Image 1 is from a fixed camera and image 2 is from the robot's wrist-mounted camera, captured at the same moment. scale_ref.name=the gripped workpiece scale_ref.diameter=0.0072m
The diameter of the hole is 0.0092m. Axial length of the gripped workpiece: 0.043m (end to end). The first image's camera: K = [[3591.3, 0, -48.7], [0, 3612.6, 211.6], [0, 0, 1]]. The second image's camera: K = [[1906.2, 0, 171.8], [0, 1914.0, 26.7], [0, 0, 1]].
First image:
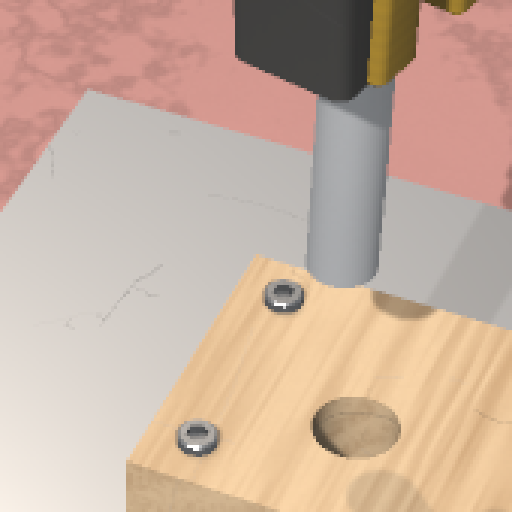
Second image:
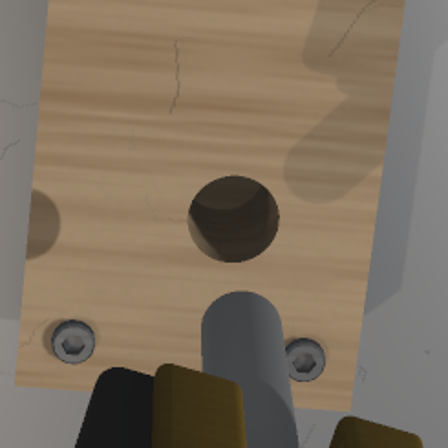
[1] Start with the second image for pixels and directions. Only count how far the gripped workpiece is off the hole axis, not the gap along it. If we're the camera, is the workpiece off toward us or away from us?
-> away from us

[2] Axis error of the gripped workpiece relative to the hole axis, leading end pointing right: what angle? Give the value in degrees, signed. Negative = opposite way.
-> +2

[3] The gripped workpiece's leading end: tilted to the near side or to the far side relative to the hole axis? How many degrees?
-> 1 degree to the far side
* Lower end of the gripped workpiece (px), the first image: (342, 264)
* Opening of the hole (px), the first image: (355, 427)
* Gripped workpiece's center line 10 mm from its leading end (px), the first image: (348, 186)
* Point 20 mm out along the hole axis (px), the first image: (364, 284)
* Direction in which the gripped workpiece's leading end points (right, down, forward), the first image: [0.01, 0.77, 0.64]
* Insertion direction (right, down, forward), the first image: [0.03, 0.75, 0.66]
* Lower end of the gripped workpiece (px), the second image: (241, 329)
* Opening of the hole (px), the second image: (233, 219)
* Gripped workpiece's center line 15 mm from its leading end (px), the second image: (247, 401)
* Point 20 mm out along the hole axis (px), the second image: (249, 296)
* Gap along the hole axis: 21.2 mm
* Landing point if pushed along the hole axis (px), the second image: (225, 244)
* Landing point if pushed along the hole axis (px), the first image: (334, 416)
